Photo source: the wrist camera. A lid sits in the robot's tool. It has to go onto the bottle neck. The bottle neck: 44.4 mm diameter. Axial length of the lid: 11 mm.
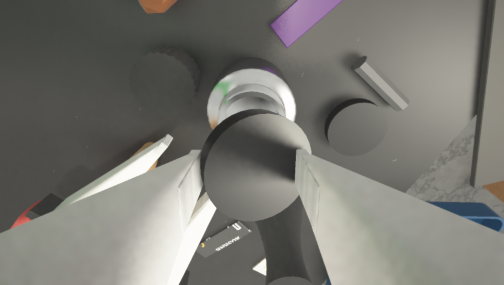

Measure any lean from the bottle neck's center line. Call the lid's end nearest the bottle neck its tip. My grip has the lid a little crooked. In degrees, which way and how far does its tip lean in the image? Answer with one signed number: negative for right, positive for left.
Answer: 20°
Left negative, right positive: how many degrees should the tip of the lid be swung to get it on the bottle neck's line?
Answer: 20°
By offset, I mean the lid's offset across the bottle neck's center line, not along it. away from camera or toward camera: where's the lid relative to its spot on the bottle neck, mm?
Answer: toward camera, 3.0 mm
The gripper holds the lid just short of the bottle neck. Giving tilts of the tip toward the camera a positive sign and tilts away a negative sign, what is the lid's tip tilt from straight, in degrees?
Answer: -10°
